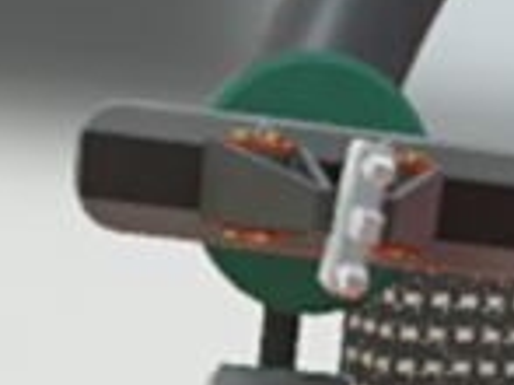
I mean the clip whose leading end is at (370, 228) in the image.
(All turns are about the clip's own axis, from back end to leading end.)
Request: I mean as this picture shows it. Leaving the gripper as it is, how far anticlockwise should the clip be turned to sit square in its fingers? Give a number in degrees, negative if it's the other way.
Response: +7
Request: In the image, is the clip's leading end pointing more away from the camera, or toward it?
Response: toward
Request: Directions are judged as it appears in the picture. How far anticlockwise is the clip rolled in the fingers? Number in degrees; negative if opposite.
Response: -7
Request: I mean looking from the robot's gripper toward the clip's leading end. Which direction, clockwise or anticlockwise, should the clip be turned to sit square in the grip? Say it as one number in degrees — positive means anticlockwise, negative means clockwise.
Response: -7
